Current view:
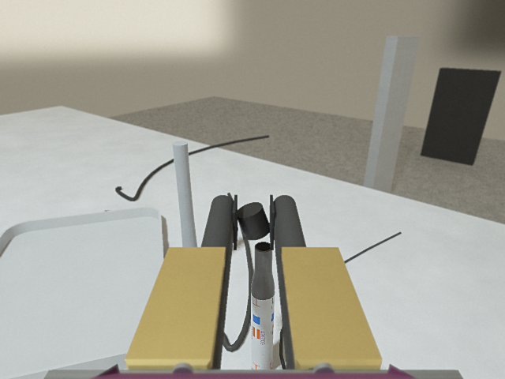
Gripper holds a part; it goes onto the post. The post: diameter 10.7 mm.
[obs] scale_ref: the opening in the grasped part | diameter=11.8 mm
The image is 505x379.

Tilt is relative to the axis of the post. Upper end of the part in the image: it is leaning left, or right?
left
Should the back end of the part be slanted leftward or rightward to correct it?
It should be slanted rightward.
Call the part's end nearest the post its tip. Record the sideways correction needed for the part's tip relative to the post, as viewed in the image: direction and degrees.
Left, 19°
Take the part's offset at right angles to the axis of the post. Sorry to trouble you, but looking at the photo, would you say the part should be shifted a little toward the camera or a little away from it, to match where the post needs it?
away
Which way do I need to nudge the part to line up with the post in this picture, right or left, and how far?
Right, 3 mm
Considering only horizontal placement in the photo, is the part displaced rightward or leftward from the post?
It's displaced leftward.
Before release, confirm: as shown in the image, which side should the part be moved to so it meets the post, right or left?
Right
